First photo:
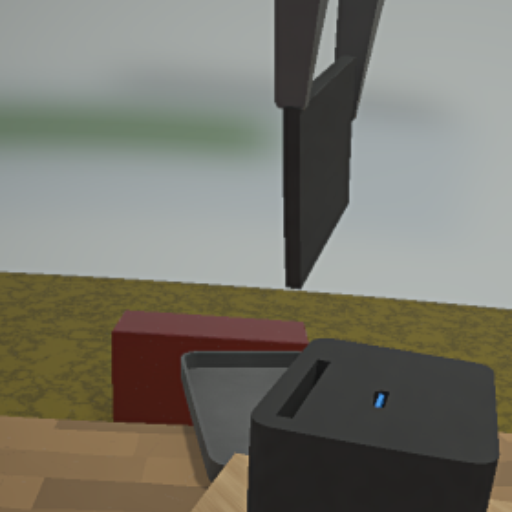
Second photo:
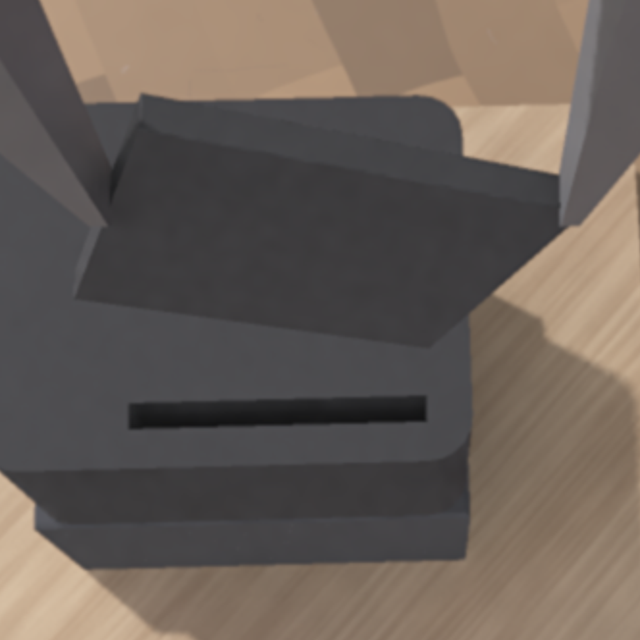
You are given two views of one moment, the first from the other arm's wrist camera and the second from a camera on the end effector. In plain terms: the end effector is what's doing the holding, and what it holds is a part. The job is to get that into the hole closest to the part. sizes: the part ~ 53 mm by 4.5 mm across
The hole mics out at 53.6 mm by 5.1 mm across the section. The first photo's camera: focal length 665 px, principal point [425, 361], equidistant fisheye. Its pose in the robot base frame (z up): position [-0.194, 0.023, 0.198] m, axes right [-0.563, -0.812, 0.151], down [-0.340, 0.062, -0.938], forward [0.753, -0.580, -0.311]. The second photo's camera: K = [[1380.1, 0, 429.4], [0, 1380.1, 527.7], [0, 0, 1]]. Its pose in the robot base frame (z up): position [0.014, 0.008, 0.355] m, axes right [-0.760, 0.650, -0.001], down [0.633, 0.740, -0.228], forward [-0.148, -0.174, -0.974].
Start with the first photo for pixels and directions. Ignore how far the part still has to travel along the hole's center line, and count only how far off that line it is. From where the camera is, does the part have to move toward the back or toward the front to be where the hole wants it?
back
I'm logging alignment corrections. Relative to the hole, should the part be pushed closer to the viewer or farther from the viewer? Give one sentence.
It should be pushed farther from the viewer.
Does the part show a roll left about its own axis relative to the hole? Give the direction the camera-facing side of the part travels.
yes
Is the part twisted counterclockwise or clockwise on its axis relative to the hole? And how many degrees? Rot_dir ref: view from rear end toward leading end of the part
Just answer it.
clockwise, 1.5°
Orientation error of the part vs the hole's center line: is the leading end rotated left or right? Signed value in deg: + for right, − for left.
+5.6
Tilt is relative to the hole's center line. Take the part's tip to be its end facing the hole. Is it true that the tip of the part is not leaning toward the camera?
Yes
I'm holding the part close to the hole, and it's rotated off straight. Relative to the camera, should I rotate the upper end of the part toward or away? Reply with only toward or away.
away
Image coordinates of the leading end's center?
[320, 241]
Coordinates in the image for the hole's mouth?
[306, 385]
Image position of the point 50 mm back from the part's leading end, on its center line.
[323, 81]
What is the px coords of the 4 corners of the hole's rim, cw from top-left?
[317, 359], [331, 361], [292, 418], [275, 415]
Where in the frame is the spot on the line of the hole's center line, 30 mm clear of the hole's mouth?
[315, 295]
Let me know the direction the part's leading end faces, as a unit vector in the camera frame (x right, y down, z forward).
[-0.09, 0.76, 0.64]
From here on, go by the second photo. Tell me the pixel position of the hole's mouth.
[277, 412]
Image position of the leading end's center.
[259, 311]
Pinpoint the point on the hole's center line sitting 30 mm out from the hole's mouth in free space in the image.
[257, 353]
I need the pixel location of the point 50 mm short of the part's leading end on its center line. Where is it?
[373, 159]
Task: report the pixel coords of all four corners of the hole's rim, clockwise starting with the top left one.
[128, 402], [426, 395], [427, 422], [128, 429]
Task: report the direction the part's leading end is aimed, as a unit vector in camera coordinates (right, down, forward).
[-0.37, 0.20, 0.91]
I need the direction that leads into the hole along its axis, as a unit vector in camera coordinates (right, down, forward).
[0.00, 0.23, 0.97]
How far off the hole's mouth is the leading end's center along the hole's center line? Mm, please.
47.5 mm
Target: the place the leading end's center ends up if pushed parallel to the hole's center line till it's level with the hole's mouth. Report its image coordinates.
[291, 411]
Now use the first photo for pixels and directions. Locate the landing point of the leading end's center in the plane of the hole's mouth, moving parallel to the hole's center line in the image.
[304, 388]
